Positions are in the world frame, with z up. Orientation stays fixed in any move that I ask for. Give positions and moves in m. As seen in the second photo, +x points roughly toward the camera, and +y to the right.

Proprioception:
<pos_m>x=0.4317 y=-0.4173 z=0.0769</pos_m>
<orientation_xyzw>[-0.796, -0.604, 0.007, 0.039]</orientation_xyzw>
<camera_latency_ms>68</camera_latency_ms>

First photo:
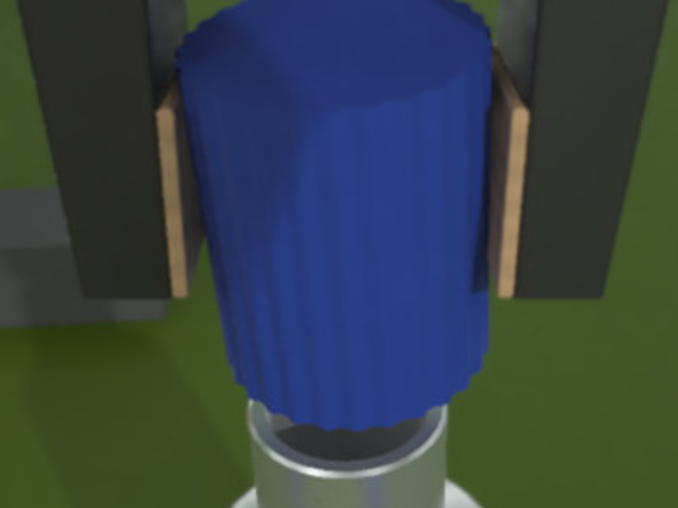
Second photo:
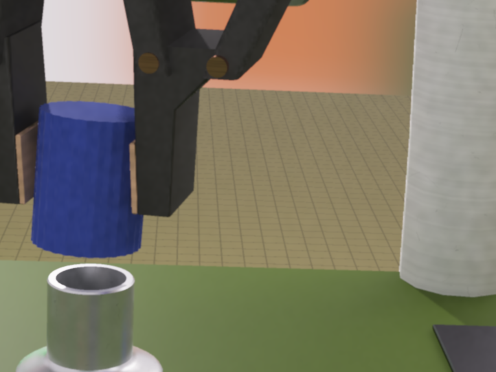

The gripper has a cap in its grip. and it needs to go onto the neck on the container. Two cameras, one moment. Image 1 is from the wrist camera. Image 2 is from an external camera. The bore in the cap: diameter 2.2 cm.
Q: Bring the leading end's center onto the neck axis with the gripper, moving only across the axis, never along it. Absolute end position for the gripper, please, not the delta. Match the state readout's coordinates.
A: x=0.4322 y=-0.4160 z=0.0769
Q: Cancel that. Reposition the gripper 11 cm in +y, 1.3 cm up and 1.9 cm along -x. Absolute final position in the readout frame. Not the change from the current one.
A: x=0.4127 y=-0.3073 z=0.0899
